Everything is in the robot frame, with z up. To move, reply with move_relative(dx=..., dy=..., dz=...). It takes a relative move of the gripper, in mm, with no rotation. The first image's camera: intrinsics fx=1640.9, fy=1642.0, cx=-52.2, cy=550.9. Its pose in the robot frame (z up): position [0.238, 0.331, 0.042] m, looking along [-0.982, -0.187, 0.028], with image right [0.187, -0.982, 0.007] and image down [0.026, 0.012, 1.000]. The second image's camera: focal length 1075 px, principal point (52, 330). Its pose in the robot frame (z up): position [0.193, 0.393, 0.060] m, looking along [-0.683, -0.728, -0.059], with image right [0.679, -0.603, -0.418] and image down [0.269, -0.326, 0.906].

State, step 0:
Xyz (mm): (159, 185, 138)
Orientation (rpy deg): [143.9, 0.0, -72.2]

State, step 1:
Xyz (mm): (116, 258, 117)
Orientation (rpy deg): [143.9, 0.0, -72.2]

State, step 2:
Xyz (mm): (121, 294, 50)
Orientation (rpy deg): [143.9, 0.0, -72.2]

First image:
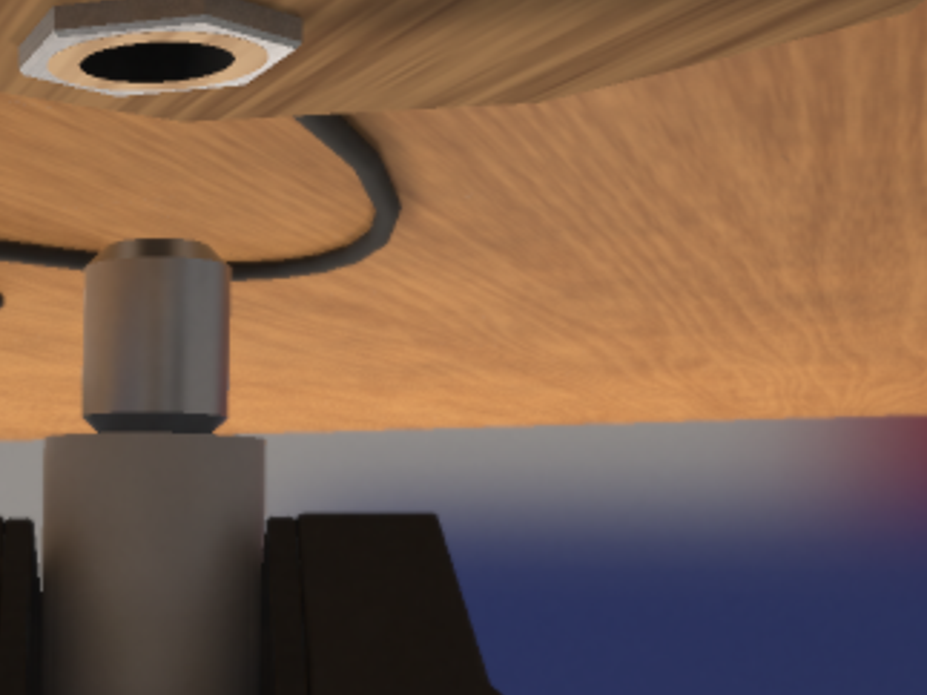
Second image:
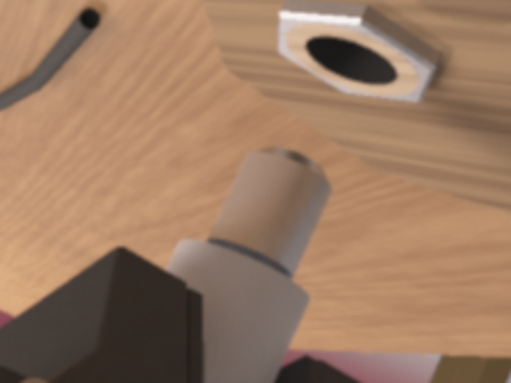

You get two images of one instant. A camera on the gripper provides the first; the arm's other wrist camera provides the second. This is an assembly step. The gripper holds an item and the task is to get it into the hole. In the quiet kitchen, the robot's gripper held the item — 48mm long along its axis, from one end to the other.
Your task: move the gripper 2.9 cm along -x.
move_relative(dx=-29, dy=0, dz=0)
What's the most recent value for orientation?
[143.9, 0.0, -72.2]
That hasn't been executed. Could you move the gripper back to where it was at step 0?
move_relative(dx=38, dy=-109, dz=88)
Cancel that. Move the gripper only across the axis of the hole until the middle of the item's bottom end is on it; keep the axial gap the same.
move_relative(dx=2, dy=1, dz=0)
